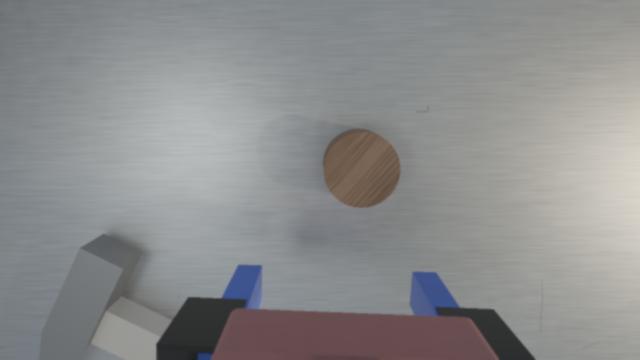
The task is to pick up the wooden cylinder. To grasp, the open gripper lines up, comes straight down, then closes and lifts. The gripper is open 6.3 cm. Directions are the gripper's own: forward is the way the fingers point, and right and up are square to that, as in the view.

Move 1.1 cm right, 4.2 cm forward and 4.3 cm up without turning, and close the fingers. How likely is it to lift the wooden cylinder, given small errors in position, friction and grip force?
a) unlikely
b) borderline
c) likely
c

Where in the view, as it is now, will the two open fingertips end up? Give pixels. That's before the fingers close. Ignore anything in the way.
(297, 166) and (422, 171)
